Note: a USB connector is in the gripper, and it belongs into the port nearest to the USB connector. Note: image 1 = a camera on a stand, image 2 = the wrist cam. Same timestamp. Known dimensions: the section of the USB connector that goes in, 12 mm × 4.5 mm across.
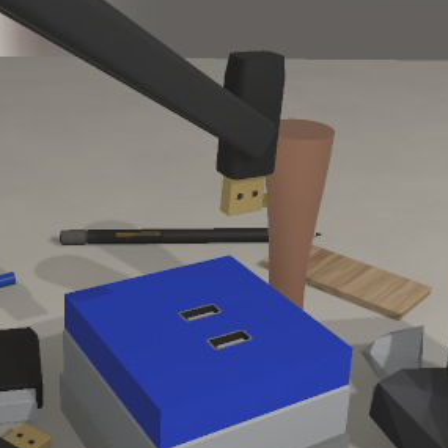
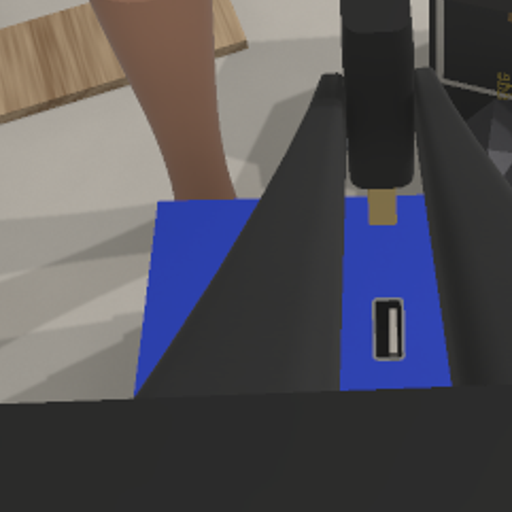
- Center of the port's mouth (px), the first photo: [229, 339]
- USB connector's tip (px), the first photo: [240, 210]
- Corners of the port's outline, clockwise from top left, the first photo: [207, 340], [242, 330], [251, 338], [216, 348]
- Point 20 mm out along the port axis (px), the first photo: [232, 281]
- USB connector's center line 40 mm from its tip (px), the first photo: [254, 76]
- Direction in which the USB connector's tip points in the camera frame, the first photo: [-0.08, 0.95, 0.32]
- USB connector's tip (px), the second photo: [381, 196]
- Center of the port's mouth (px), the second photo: [388, 328]
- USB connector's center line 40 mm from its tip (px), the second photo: [376, 25]
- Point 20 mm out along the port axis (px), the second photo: [385, 274]
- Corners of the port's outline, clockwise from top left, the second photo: [375, 300], [400, 300], [402, 357], [375, 358]
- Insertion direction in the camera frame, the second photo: [0.11, 0.61, 0.78]
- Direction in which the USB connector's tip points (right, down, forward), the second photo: [0.09, 0.64, 0.76]
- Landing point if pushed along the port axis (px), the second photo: [389, 323]
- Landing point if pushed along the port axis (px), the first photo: [233, 338]

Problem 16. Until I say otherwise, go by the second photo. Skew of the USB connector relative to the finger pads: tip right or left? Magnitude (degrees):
Left, 1°

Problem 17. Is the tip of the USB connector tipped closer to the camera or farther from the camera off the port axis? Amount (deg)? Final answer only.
Closer, 2°

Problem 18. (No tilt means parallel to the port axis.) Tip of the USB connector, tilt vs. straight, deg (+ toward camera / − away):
2°

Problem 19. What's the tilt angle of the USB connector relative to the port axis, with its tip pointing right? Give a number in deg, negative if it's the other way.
-1

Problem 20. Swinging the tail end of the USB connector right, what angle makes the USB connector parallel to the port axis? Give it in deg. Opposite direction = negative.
-1

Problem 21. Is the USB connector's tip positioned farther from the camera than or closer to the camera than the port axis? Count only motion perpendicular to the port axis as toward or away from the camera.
Farther

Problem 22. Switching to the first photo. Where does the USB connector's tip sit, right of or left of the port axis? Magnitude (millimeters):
Right, 1.1 mm

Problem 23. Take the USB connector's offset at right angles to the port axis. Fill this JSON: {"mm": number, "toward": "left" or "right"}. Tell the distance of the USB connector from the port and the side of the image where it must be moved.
{"mm": 1.1, "toward": "left"}
